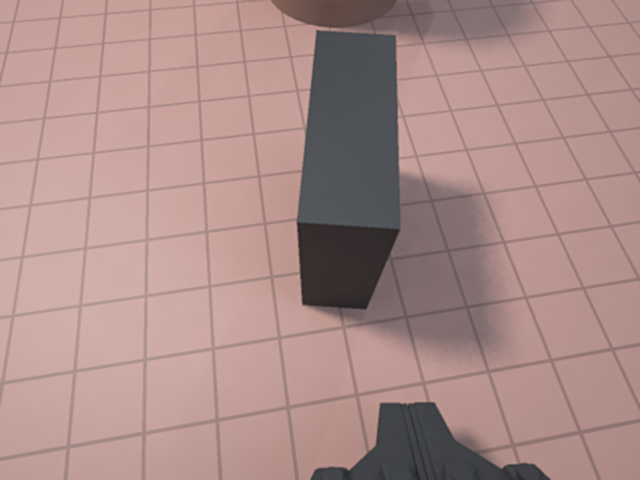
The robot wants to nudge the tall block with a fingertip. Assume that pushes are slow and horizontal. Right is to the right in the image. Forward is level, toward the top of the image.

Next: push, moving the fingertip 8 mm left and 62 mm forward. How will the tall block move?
It slides, and turns counterclockwise by about 5° (seen from above).
